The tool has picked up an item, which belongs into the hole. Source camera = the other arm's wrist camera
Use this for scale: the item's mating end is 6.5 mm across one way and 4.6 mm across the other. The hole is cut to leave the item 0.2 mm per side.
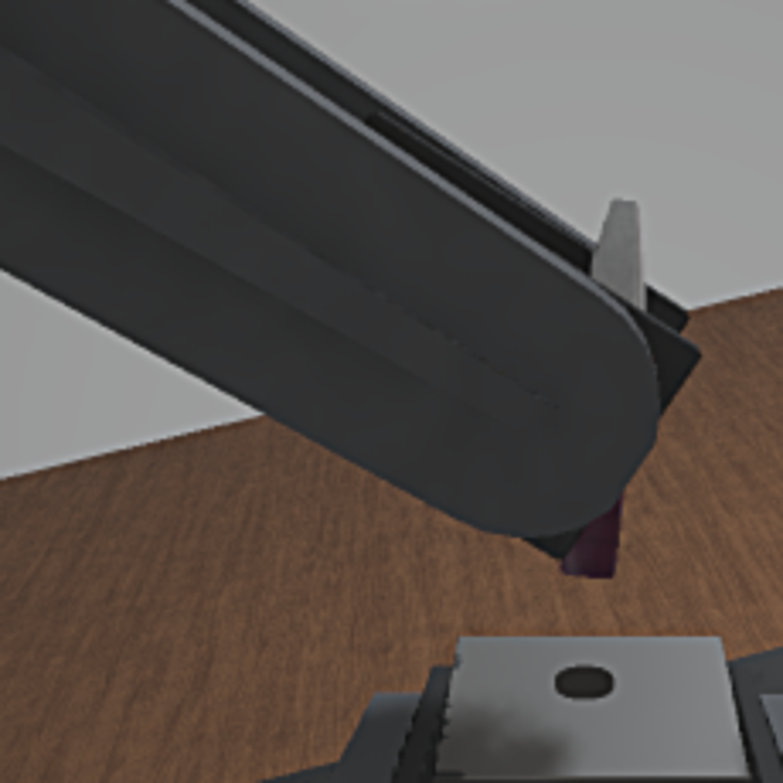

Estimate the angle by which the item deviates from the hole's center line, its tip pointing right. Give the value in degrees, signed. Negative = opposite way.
-6
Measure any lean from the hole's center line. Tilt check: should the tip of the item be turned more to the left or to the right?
right
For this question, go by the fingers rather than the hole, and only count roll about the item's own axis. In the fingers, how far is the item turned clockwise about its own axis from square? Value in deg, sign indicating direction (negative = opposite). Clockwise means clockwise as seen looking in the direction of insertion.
9
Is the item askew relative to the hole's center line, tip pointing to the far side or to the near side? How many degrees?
Near side, 16°
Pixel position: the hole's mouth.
[584, 682]
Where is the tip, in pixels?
[587, 574]
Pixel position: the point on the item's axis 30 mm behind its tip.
[625, 215]
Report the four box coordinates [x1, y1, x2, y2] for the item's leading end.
[558, 569, 615, 579]
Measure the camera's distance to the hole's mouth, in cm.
13.5 cm
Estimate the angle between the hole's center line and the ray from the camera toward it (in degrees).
65°
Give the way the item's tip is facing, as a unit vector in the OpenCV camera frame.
[-0.11, 0.99, 0.05]
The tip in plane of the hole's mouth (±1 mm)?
No
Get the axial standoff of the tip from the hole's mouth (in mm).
9.9 mm
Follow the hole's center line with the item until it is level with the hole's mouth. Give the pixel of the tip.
[586, 682]
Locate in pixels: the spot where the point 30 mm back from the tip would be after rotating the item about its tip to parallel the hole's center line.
[588, 213]
